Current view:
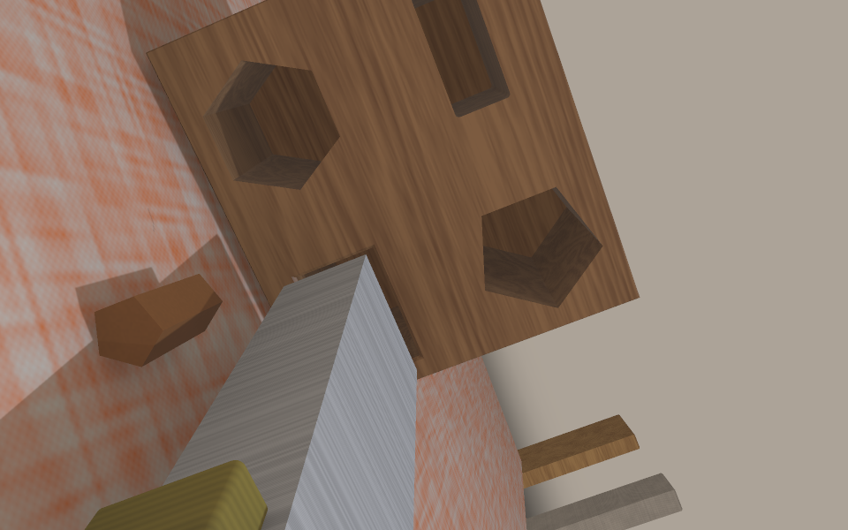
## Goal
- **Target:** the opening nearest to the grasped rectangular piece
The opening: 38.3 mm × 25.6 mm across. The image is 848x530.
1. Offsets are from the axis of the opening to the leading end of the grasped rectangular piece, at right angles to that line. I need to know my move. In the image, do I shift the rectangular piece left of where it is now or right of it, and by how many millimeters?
Right of it, 1.3 mm

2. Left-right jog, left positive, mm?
-1.3 mm

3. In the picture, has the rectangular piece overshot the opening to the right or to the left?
It has overshot to the left.

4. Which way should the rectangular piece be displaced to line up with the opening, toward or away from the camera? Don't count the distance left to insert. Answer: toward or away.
away

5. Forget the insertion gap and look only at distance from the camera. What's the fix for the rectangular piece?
Move it away from the camera.
